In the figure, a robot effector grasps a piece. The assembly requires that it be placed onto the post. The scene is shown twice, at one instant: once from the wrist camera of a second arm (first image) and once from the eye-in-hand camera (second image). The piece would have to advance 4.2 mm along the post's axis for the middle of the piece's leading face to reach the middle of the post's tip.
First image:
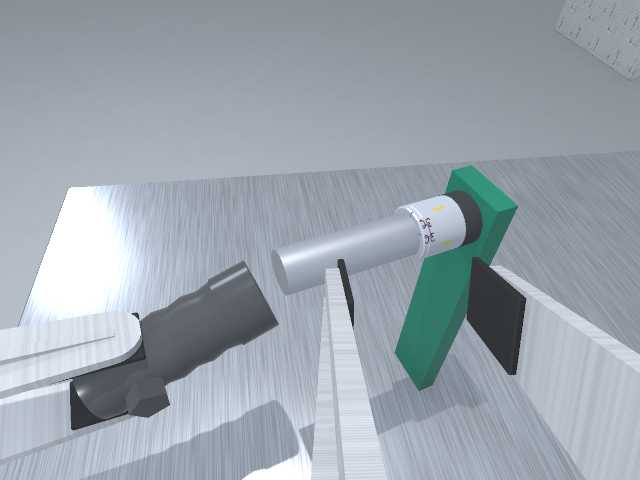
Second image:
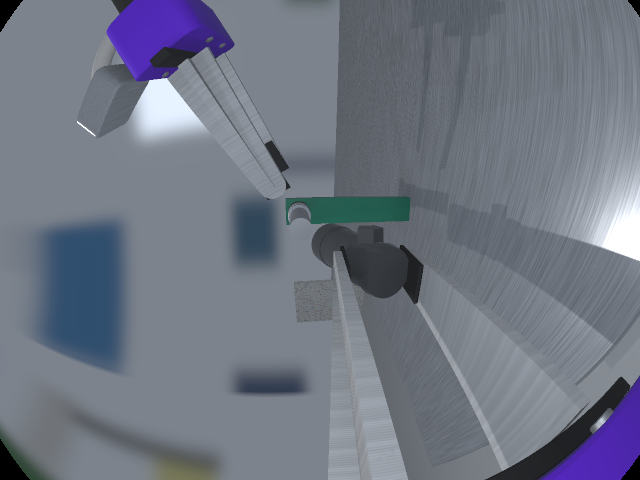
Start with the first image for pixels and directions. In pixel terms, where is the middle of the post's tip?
(279, 272)
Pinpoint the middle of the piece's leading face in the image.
(261, 292)
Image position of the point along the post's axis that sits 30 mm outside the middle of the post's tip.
(191, 299)
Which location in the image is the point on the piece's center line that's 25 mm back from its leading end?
(202, 325)
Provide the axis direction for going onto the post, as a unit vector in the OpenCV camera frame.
[0.91, -0.26, 0.32]
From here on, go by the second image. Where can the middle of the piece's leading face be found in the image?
(330, 243)
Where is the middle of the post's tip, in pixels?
(300, 229)
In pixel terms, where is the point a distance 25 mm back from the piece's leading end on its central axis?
(346, 251)
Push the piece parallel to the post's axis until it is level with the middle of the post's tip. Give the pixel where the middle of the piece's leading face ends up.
(329, 241)
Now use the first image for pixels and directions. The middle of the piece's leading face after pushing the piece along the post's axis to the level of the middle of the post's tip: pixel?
(271, 289)
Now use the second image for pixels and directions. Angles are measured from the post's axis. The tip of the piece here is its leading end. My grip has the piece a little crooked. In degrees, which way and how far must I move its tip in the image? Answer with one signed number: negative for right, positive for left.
-16°
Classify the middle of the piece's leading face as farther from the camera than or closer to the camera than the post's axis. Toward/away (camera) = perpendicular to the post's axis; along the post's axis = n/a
farther
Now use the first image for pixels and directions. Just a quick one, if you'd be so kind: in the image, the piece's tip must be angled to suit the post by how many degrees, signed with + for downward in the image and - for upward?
+12°
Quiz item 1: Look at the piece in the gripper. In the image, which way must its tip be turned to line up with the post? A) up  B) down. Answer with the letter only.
B
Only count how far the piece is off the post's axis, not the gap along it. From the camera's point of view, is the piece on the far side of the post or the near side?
The far side
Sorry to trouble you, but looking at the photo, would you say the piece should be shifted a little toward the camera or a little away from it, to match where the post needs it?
toward
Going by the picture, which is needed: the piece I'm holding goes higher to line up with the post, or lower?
higher
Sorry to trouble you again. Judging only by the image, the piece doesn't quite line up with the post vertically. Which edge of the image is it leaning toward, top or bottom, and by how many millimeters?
Bottom, 4.8 mm
